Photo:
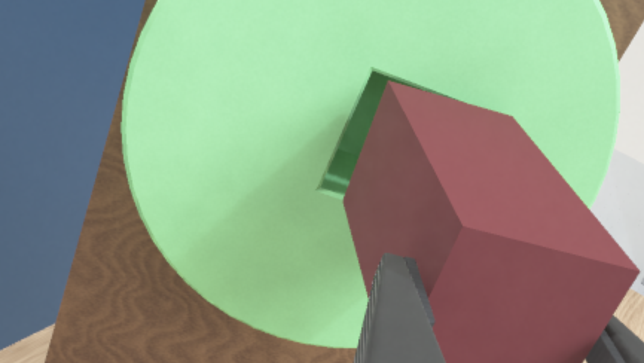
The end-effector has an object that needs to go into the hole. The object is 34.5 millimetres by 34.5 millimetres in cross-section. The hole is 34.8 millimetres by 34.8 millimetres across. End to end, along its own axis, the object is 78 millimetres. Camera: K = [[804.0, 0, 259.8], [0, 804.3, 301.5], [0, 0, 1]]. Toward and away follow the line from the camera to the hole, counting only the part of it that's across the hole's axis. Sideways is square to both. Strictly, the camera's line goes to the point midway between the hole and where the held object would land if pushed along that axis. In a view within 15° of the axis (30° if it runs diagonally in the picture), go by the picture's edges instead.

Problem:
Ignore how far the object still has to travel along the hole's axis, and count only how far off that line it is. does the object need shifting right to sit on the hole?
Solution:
no
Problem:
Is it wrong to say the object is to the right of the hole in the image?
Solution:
No
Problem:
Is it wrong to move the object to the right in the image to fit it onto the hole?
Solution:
Yes
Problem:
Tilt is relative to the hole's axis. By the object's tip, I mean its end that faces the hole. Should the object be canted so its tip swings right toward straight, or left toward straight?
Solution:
Right
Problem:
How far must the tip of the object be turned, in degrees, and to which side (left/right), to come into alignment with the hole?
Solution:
2 degrees, right
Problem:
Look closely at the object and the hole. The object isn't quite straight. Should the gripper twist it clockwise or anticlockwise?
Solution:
clockwise
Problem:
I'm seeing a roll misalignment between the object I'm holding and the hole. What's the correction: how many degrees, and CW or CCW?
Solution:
4° CW
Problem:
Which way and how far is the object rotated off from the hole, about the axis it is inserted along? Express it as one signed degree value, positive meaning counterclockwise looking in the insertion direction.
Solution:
+4°
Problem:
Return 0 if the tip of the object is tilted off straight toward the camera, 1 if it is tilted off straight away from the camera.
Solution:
0
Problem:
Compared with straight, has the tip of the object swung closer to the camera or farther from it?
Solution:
closer
